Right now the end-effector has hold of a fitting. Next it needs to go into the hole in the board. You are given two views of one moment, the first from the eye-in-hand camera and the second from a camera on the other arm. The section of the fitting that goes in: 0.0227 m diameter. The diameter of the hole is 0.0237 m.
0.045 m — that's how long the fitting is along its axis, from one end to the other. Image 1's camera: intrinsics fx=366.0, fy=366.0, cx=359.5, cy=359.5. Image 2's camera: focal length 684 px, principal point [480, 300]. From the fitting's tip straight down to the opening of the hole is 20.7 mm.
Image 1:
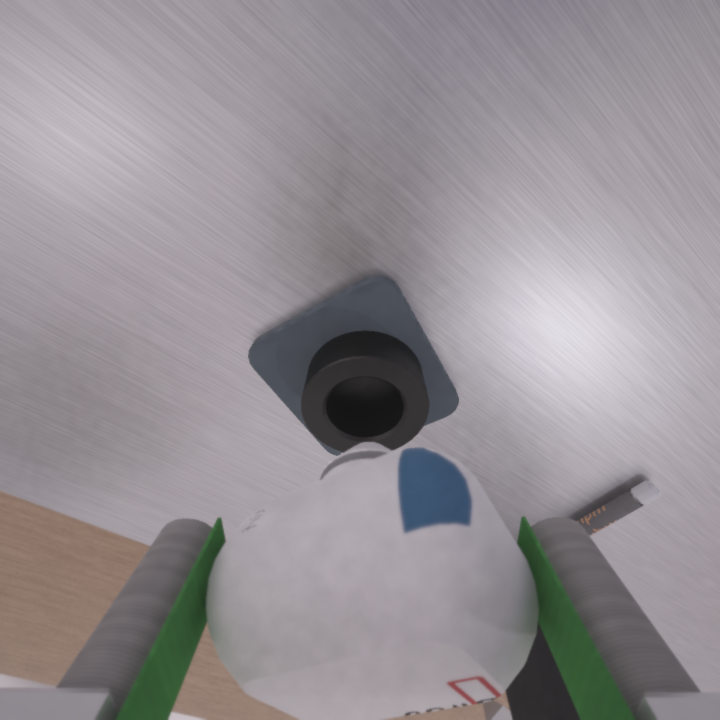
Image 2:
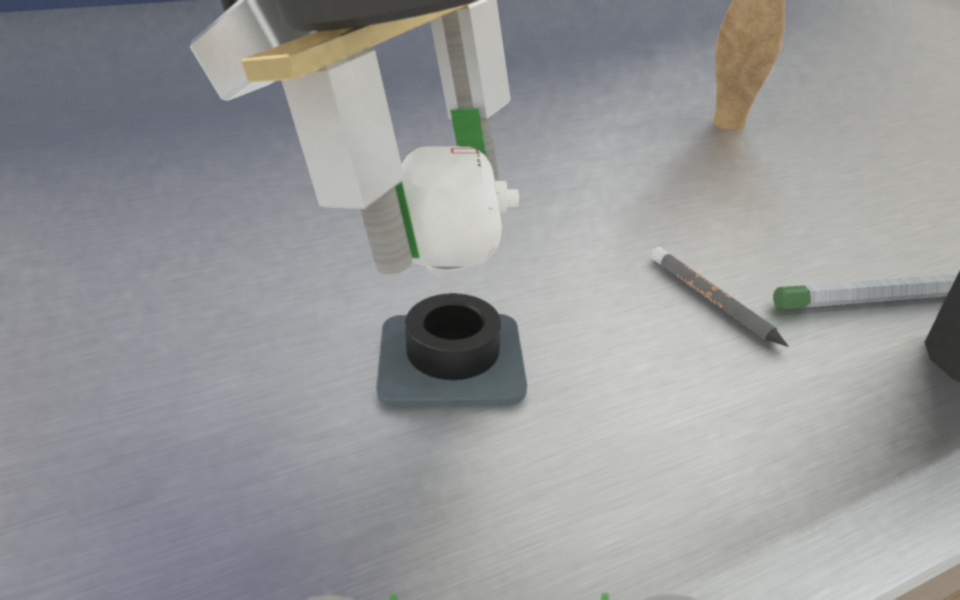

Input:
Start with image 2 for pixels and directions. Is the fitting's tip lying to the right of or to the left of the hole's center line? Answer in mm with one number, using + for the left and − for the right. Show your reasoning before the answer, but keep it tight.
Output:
Leading end at [447, 273], hole at [453, 319]
Gap along the axis ≈ 20.7 mm
Pushed straight in, it lands at [447, 316]
Its miss has a component of 6.2 px to the left
Scale that way ≈ 2.47 px/mm
Offset = 6.2 / 2.47 = 2.5 mm
So: 2.5
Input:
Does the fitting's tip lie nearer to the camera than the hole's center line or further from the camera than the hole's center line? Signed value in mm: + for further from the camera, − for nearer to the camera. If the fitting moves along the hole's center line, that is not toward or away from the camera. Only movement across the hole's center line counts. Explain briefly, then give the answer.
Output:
Image 2: leading end at [447, 273], hole at [453, 319]
Image 1: leading end at [369, 455], hole at [364, 411]
Let g be the gap along the axis, d the offset away from image 2's camera, and s the offset to the right in image 2
s ≈ -2.5 mm
In image 2 it looks 18.1 mm out along the axis: 0.8 g + 0.6 d = 18.1
In image 1 it looks 1.0 mm across the axis (right is positive): 0.88 d + 0.48 s = 1.0
Solving: g = 20.8 mm, d = 2.5 mm
So: 2.5
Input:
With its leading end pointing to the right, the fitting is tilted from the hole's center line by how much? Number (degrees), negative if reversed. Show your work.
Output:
Leading end at [447, 273]
30 mm back along its center line: [447, 204]
If it were straight, that would be at [446, 204]
The difference has a component of 0.1 px to the right
At about 2.76 px/mm, that's 0.1 / 2.76 = 0.0 mm
Its rear end leans asin(0.0 / 30) = 0° that way
So: 0
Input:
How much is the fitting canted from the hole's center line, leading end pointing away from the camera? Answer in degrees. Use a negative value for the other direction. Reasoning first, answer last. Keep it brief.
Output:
If it were straight, the fitting would be seen about 57° from end-on
It's seen about 57° from end-on
Its rear end leans 57 - 57 = 0°
So: 0
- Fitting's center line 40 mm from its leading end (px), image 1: [372, 649]
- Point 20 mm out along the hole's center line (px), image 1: [364, 462]
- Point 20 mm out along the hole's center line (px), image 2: [453, 278]
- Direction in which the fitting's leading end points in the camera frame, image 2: [-0.03, 0.82, 0.58]
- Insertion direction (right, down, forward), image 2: [-0.03, 0.81, 0.58]
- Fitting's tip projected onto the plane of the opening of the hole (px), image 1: [368, 402]
